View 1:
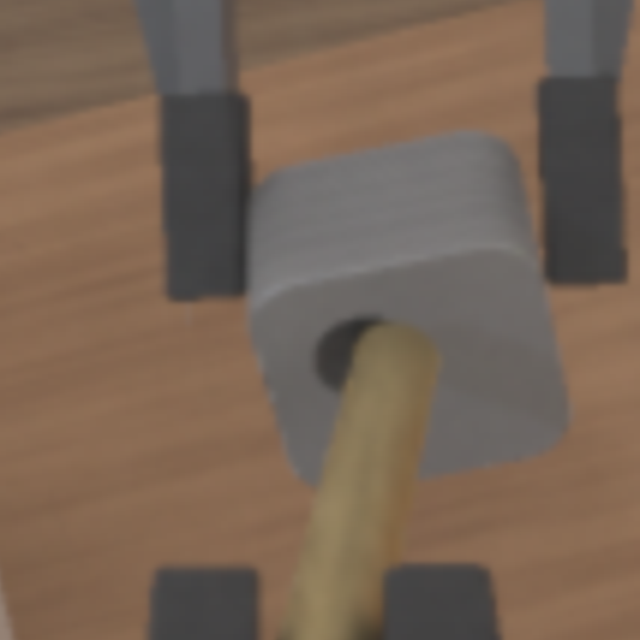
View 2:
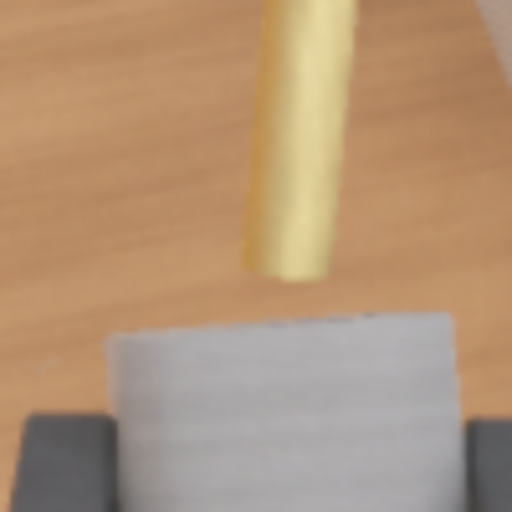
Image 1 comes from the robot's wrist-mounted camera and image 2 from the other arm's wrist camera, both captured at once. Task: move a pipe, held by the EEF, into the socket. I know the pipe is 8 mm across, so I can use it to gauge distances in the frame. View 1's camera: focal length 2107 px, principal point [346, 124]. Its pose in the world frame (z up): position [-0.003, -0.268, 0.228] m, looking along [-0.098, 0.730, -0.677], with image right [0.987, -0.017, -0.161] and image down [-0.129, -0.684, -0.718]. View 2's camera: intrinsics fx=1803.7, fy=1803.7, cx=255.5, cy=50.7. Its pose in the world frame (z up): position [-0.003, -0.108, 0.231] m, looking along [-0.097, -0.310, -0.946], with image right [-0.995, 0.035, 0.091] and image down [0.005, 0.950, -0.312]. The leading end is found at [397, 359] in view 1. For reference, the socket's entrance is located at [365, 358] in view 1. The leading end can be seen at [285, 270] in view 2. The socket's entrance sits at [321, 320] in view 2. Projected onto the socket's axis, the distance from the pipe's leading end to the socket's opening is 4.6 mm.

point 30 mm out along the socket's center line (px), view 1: [384, 578]
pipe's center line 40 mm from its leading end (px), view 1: [338, 609]
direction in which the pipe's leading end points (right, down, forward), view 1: [0.13, -0.39, 0.91]
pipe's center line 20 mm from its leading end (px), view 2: [306, 42]
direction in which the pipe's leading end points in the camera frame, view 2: [-0.09, 0.99, 0.05]
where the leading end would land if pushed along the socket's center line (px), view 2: [289, 323]
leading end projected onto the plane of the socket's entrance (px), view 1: [394, 329]
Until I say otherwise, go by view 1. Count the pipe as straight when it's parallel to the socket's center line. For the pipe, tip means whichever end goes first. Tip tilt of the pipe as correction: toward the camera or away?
As correction, the tip should be tilted 10° toward the camera.
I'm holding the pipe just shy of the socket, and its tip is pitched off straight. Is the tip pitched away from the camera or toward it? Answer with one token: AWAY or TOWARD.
AWAY
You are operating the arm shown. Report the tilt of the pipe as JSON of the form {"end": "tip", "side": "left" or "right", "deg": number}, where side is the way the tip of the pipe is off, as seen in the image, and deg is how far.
{"end": "tip", "side": "right", "deg": 10}
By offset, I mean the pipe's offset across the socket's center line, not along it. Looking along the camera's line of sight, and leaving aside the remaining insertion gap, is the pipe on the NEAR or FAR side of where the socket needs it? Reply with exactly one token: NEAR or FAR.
NEAR
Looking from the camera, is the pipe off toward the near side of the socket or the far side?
Near side
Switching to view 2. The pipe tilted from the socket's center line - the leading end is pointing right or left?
left
